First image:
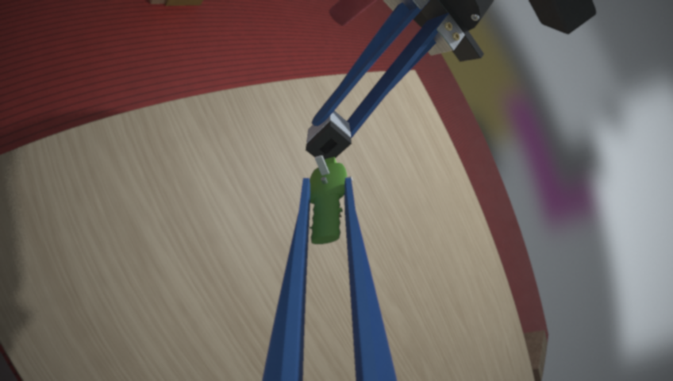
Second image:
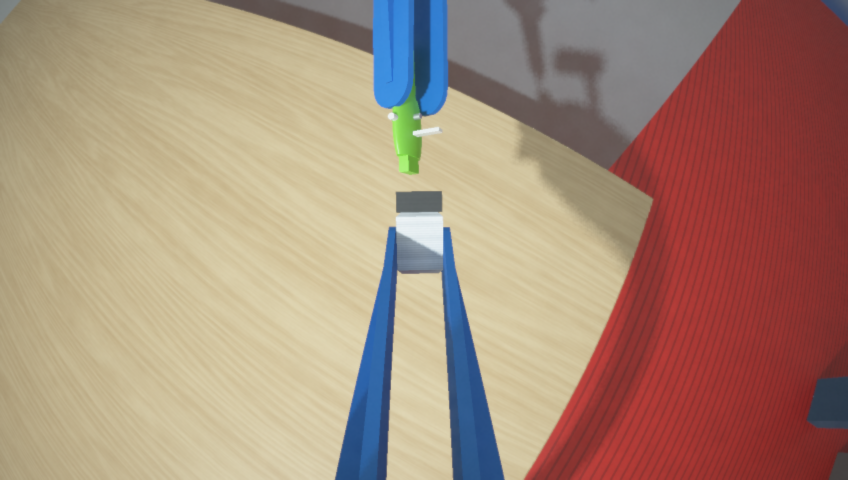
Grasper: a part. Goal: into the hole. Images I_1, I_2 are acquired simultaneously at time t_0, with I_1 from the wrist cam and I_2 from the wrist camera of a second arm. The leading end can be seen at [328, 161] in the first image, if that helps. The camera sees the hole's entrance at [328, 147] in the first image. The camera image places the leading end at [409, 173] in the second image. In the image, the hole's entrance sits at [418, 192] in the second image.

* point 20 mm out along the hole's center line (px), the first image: [328, 171]
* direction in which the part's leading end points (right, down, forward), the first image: [0.00, -0.65, 0.76]
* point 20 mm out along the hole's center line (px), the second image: [416, 129]
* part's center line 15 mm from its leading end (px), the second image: [407, 127]
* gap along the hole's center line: 7 mm
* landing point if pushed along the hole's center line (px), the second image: [409, 193]
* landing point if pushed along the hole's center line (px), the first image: [328, 154]

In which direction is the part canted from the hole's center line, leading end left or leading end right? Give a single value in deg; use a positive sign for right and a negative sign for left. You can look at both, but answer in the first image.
1.3

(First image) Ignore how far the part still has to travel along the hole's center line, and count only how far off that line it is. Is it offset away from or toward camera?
Away

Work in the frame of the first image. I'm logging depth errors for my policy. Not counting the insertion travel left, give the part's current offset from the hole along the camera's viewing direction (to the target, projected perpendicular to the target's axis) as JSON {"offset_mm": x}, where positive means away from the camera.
{"offset_mm": 4}

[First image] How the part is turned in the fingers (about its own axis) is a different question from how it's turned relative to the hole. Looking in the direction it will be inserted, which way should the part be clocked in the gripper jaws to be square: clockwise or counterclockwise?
Clockwise

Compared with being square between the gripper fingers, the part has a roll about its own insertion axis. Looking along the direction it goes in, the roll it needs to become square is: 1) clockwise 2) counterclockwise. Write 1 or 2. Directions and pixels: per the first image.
1

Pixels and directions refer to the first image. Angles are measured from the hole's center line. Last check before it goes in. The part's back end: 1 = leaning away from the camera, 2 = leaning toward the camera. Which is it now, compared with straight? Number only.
1

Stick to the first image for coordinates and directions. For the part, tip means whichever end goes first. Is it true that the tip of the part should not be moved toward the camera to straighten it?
Yes

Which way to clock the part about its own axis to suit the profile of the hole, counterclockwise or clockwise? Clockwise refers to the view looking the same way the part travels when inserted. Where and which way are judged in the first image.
counterclockwise

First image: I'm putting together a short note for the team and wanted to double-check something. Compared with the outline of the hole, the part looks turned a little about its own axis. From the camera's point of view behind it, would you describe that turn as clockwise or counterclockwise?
Clockwise

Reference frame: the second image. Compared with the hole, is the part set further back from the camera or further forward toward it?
Further back

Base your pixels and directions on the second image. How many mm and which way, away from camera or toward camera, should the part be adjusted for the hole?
3 mm toward the camera.

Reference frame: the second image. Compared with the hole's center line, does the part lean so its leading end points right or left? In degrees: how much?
1.3° right

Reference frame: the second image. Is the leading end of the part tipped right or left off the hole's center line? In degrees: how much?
1.3° right
